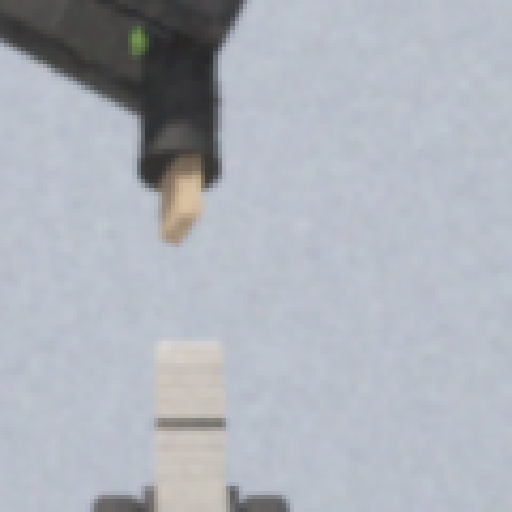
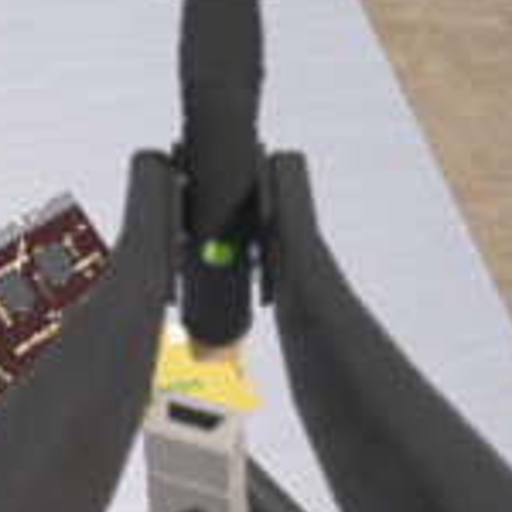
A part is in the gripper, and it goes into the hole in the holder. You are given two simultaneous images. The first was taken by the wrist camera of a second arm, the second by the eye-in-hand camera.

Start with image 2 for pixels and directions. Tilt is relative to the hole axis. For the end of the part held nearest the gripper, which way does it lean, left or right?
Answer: right

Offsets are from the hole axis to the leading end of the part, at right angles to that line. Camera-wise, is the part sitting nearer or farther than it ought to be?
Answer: nearer

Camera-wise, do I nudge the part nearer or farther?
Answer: farther

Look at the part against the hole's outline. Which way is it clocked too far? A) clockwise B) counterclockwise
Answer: B

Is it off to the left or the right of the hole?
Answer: right
